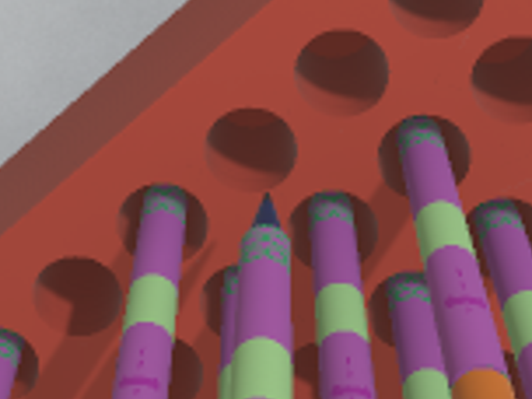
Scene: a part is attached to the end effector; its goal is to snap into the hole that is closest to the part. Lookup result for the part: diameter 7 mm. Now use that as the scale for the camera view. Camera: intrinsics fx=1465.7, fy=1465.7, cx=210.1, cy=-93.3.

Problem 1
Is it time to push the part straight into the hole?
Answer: Yes. It's lined up and straight, so slide it straight in.
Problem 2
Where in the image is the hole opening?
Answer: (250, 150)
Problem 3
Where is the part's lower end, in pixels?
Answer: (267, 194)
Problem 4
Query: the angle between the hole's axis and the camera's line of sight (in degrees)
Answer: 25
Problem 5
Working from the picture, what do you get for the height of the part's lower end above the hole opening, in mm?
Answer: 10.7
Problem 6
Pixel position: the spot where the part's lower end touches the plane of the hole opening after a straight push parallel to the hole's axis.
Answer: (266, 162)
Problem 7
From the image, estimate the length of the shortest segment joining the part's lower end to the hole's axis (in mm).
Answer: 3.2
